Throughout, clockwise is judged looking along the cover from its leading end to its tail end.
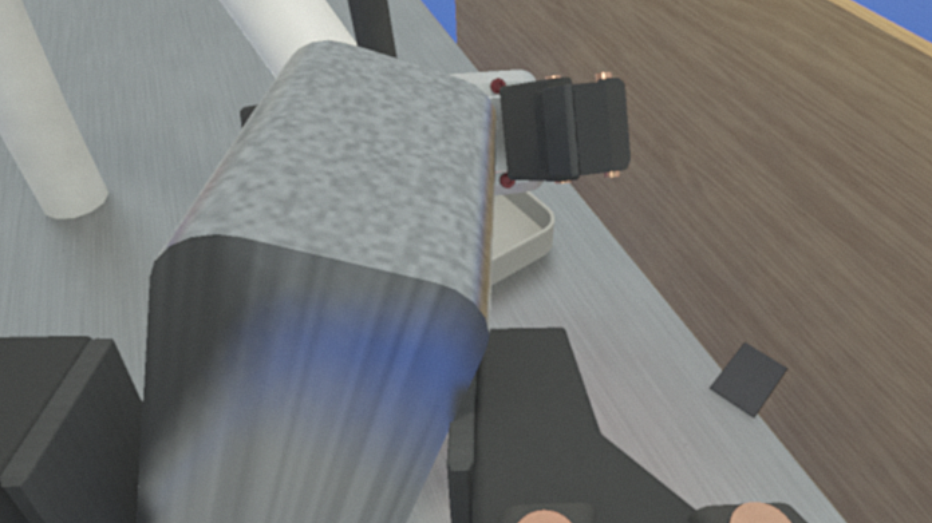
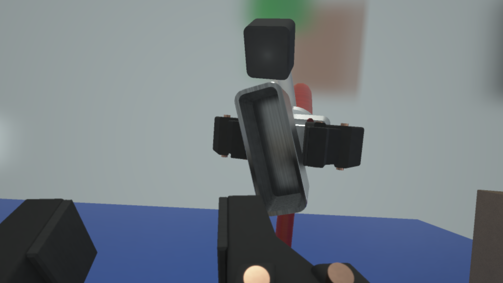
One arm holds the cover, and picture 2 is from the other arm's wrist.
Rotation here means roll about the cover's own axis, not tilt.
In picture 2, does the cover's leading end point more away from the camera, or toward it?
Toward
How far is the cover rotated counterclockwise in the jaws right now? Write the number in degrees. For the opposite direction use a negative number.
18
